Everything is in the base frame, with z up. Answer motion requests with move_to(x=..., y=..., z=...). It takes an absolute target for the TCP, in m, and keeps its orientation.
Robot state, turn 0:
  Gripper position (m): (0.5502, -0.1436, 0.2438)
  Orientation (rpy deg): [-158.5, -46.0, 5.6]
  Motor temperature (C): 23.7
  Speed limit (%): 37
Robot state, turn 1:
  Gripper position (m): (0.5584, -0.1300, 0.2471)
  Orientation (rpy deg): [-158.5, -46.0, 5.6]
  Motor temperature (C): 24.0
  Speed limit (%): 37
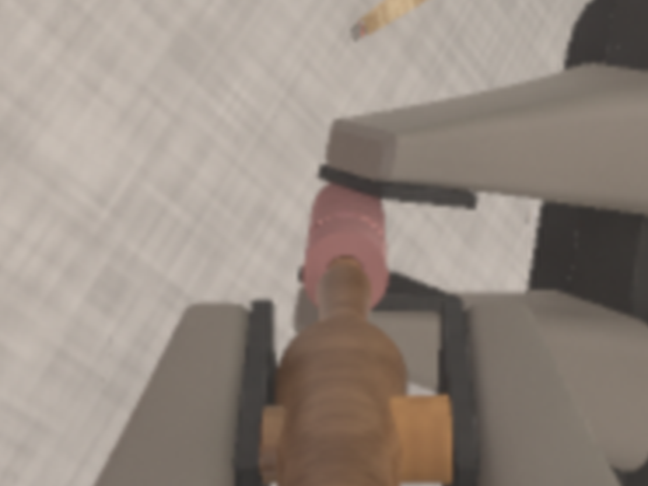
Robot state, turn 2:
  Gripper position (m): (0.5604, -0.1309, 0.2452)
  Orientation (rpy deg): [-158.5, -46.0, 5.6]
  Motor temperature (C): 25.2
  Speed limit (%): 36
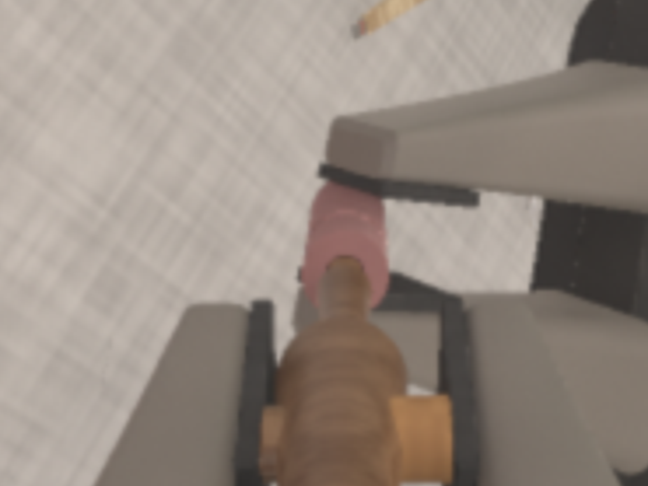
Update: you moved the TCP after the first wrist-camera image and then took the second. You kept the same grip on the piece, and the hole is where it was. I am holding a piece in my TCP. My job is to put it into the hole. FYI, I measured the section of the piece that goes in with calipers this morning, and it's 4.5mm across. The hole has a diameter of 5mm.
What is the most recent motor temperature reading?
25.2 C

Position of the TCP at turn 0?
(0.5502, -0.1436, 0.2438)
